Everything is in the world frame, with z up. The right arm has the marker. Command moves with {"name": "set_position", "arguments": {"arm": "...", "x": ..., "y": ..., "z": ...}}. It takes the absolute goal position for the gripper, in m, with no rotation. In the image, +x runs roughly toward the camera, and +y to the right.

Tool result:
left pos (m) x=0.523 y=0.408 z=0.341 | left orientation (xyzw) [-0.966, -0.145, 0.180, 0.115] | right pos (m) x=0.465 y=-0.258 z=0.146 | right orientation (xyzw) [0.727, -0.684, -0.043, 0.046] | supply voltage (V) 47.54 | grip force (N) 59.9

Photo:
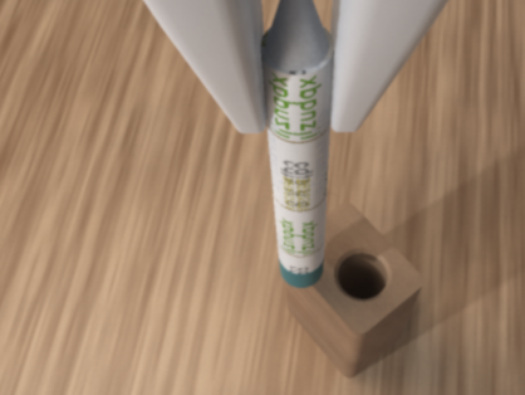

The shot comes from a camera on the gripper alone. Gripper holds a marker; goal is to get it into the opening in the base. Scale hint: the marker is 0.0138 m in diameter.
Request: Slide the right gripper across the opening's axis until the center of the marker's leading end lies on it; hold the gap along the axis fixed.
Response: {"name": "set_position", "arguments": {"arm": "right", "x": 0.462, "y": -0.238, "z": 0.146}}

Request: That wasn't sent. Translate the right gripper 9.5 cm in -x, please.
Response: {"name": "set_position", "arguments": {"arm": "right", "x": 0.370, "y": -0.258, "z": 0.146}}

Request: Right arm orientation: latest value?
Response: [0.727, -0.684, -0.043, 0.046]
